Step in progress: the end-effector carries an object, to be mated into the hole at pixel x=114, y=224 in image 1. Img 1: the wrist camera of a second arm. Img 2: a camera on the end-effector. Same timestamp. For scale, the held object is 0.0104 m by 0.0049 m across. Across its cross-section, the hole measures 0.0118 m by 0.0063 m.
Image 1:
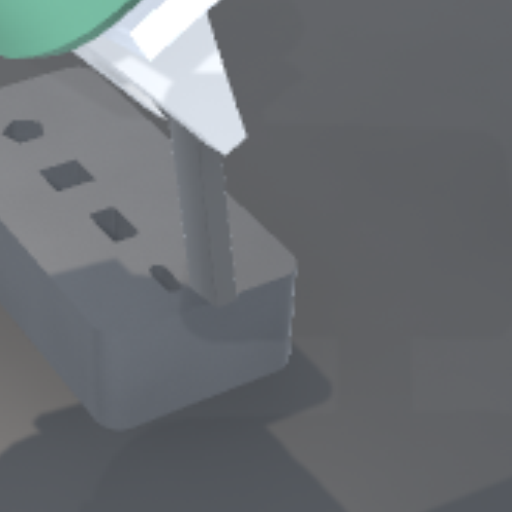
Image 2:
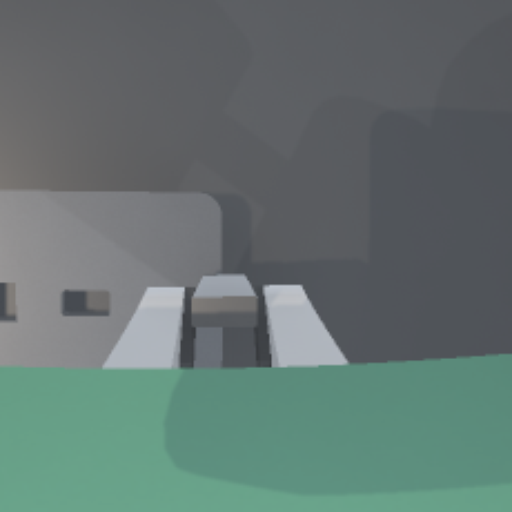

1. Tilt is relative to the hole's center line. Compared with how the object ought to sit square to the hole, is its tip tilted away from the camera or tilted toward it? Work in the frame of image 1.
Toward it
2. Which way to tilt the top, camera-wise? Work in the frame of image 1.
Toward the camera.
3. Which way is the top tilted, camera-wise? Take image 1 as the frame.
Away from the camera.
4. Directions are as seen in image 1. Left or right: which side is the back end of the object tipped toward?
Left
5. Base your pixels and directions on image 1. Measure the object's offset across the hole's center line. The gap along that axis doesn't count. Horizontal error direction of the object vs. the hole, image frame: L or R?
R
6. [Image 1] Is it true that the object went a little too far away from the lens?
No
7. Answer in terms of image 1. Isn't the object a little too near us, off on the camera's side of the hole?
Yes
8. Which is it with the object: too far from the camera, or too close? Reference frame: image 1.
Too close to the camera, 27 mm.
